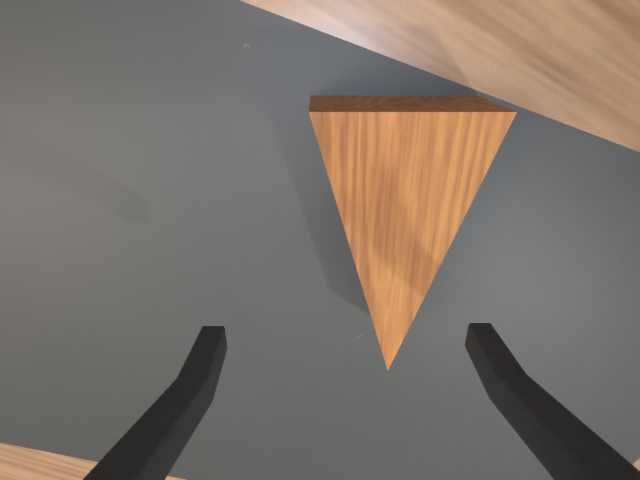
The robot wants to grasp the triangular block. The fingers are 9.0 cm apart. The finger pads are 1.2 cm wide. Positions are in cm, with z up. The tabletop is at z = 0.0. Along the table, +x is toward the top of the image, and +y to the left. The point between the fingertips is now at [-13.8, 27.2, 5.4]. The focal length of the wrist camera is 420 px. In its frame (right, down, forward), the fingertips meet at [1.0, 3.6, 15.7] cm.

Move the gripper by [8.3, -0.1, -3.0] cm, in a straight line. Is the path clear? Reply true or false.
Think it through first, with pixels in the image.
Path of the gripper's tip: [346, 336] to [351, 91]
Height above the table: 5.4 cm to 2.4 cm
After 5.0 cm, a finger hits the triangular block at [476, 188].
Answer: false

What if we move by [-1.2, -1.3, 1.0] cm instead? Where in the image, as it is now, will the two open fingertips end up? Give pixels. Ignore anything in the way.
[260, 380] and [506, 377]

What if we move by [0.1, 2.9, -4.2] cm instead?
[180, 276] and [374, 274]
